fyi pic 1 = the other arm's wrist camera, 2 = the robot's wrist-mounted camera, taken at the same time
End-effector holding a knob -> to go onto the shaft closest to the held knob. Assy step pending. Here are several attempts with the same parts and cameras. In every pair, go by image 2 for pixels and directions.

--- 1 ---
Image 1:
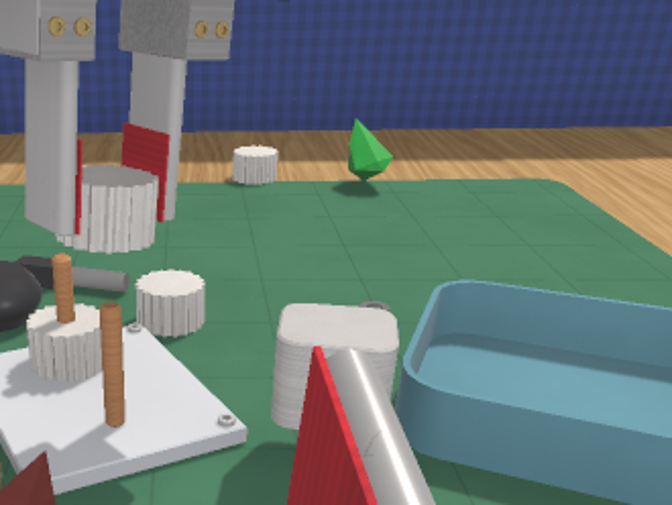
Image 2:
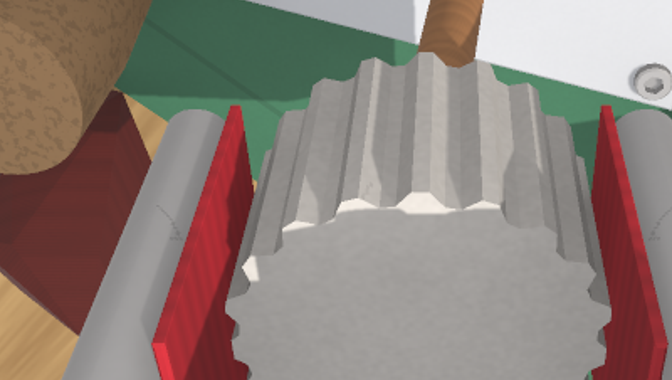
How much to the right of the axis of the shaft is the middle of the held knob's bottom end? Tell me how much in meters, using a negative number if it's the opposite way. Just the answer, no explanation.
0.0006
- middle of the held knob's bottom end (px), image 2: [424, 191]

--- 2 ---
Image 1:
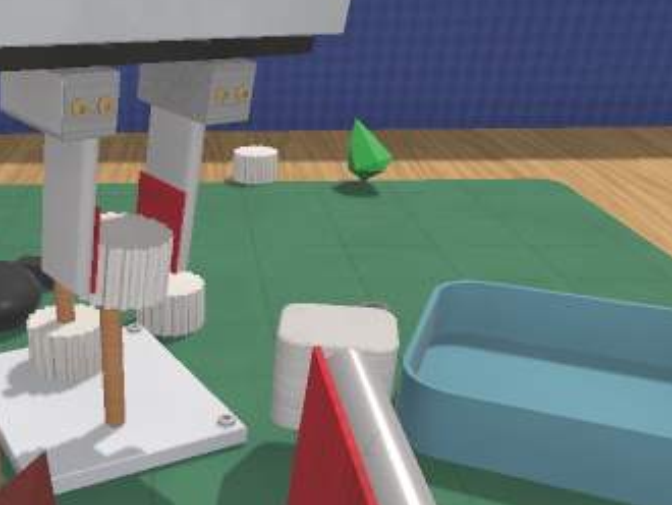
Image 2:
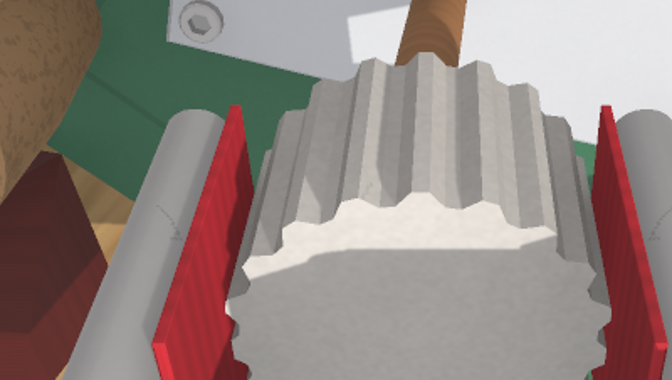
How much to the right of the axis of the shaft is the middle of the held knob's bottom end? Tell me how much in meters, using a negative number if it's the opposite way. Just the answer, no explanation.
0.0022
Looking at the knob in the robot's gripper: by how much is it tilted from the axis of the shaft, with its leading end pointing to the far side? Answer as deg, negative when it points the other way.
-5
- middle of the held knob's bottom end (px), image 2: [424, 191]

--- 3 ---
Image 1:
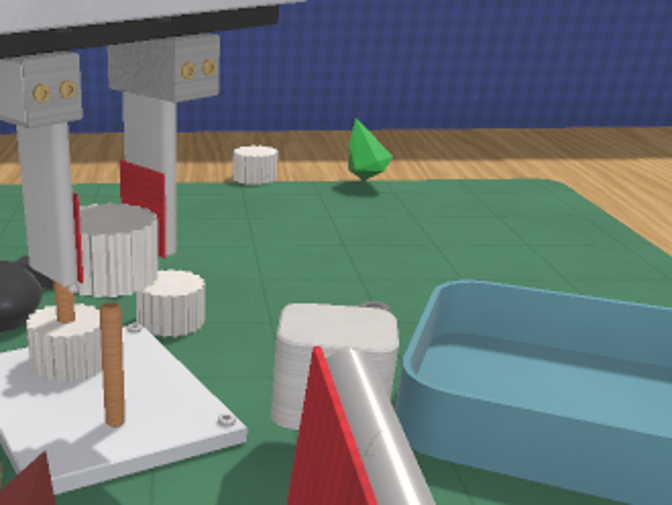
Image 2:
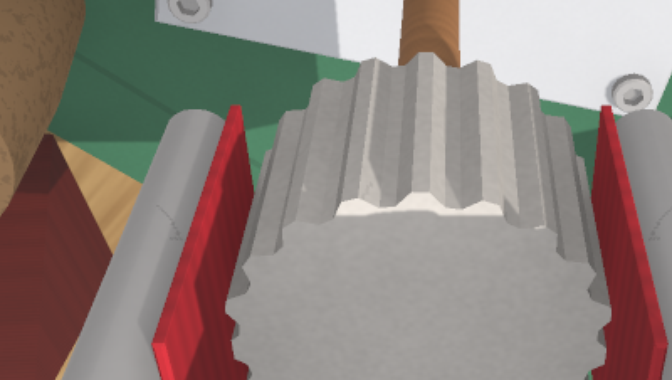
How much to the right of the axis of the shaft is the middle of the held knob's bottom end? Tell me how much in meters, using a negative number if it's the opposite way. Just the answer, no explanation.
0.0000
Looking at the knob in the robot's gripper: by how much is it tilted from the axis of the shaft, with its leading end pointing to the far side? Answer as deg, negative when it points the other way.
0
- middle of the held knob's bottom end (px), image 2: [424, 191]

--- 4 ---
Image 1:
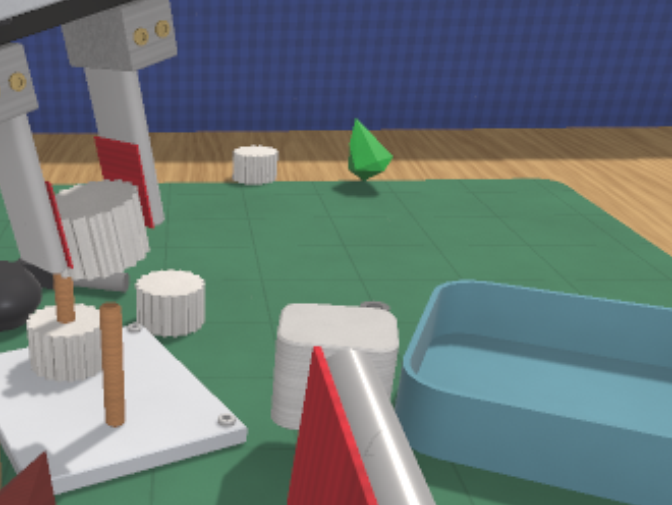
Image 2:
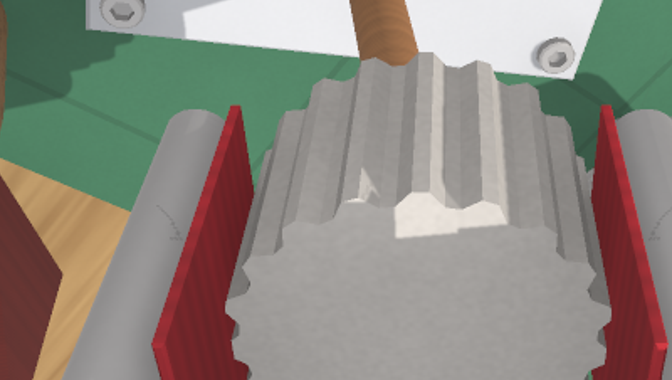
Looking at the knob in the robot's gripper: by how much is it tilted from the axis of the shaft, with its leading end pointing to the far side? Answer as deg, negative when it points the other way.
5
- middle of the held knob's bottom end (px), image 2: [424, 191]

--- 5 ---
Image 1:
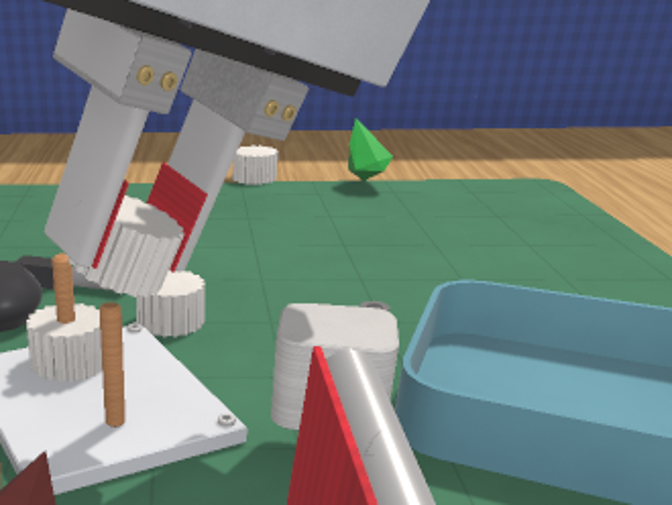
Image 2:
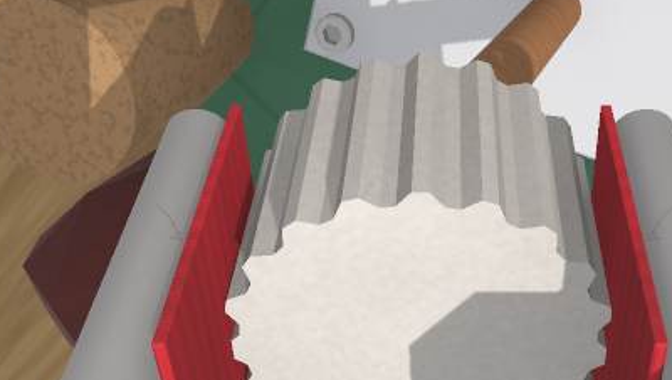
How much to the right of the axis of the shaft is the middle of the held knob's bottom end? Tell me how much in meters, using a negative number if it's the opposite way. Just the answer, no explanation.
-0.0011
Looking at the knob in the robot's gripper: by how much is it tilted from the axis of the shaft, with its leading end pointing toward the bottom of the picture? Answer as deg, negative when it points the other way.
-14
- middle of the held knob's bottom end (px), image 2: [424, 191]

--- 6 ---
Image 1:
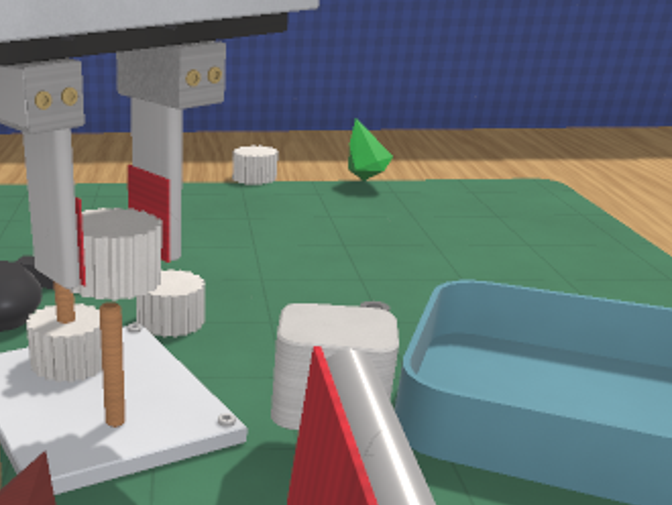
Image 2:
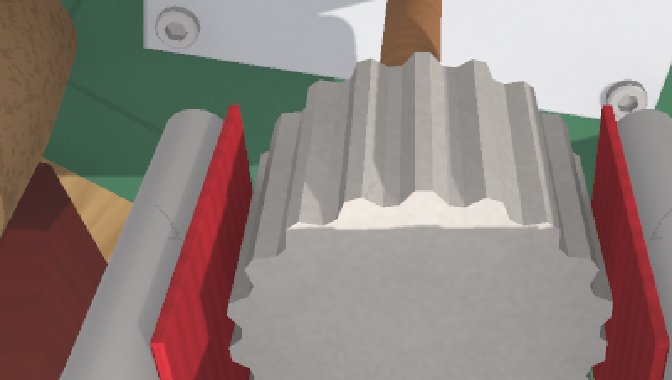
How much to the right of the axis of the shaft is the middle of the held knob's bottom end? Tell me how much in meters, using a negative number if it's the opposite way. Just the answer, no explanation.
0.0020
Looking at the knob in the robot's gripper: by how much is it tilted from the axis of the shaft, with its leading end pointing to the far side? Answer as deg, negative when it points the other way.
0
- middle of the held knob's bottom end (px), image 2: [420, 191]
